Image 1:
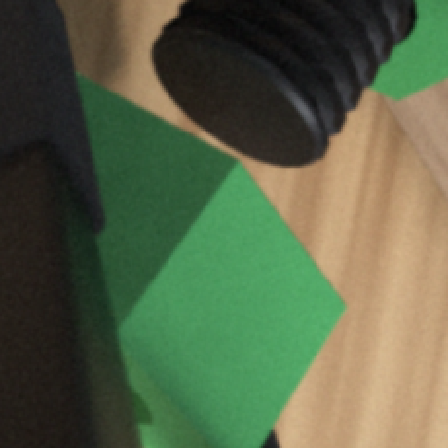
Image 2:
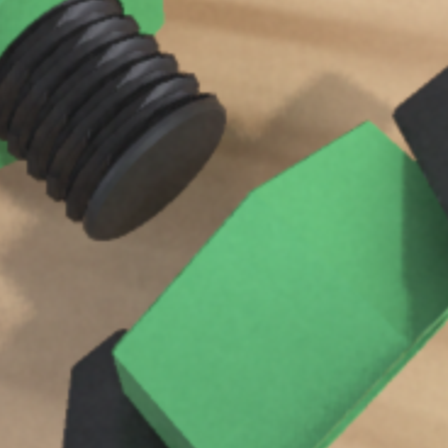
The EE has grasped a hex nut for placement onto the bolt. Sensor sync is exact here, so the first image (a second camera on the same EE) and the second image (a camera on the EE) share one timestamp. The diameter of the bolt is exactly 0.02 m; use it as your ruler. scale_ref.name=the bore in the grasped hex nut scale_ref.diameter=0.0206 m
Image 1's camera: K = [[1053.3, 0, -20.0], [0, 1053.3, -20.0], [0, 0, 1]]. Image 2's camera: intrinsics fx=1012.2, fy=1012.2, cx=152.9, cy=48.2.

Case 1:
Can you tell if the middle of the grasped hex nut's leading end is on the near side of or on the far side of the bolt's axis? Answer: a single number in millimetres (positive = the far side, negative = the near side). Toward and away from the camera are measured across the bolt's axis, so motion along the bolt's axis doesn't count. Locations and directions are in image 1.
-0.2

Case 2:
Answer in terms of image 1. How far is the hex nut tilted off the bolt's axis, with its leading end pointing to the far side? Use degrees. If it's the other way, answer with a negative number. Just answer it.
0

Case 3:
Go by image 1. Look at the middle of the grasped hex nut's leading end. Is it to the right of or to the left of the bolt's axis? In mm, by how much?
0.0 mm
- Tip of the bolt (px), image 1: [230, 104]
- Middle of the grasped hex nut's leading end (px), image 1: [163, 196]
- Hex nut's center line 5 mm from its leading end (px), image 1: [132, 238]
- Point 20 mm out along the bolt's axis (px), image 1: [112, 265]
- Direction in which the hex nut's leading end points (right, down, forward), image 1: [0.62, -0.69, 0.37]
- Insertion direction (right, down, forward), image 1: [0.62, -0.69, 0.38]
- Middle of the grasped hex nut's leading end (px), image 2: [241, 260]
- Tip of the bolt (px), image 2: [162, 176]
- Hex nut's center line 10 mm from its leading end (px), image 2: [316, 337]
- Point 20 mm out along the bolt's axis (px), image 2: [303, 321]
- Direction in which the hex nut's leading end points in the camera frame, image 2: [-0.67, -0.63, 0.39]
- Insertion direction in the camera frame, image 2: [-0.66, -0.63, 0.40]
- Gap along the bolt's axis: 11.9 mm
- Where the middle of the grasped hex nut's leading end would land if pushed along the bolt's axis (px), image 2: [160, 177]
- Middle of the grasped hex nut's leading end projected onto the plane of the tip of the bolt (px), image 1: [231, 104]
